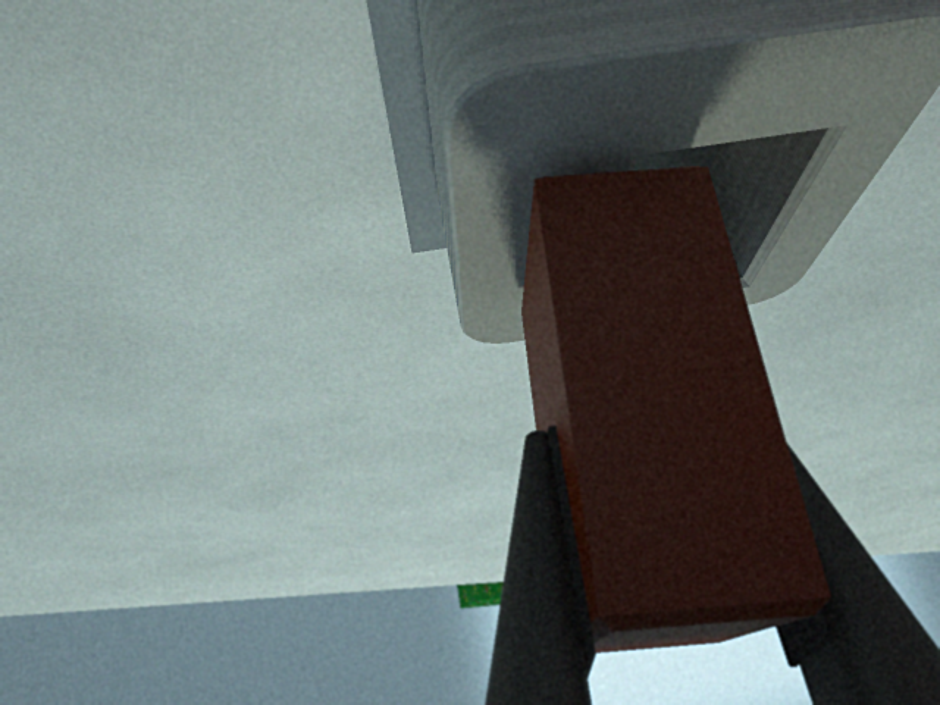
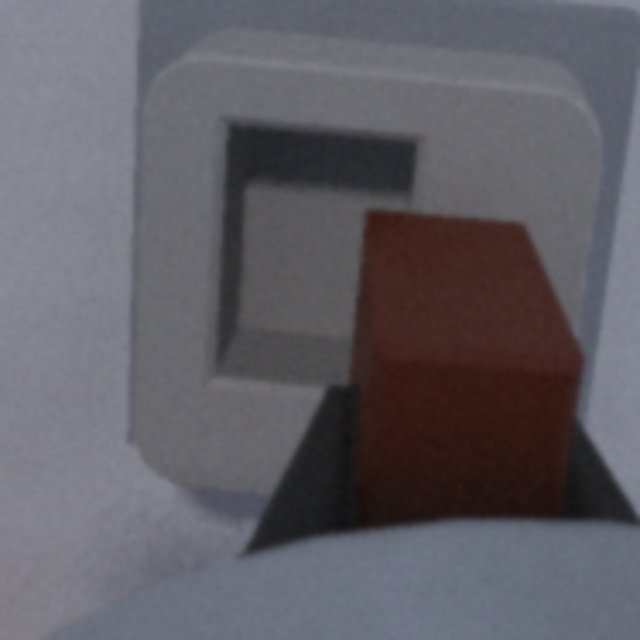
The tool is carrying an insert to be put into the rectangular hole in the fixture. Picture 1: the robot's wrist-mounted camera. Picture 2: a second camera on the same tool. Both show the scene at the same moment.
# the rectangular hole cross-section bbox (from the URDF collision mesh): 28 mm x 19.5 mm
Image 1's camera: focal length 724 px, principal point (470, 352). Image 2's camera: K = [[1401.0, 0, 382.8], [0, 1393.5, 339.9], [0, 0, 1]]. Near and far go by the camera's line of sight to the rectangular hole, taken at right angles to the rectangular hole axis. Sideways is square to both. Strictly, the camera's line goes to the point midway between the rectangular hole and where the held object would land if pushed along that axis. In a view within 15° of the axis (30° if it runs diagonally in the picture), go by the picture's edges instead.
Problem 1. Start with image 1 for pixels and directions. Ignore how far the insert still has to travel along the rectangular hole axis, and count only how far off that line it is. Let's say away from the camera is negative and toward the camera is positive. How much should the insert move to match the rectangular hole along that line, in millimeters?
-8.9 mm
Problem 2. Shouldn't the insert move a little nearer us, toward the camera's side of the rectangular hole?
No
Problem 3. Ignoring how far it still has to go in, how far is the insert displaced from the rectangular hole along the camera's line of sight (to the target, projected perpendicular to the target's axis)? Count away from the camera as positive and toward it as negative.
-8.9 mm
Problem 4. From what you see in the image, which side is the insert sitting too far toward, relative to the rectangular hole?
The left
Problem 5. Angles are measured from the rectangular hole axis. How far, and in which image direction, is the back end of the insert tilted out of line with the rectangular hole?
4° to the left
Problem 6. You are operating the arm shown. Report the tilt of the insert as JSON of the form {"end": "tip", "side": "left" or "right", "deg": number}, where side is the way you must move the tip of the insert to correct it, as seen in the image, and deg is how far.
{"end": "tip", "side": "left", "deg": 4}
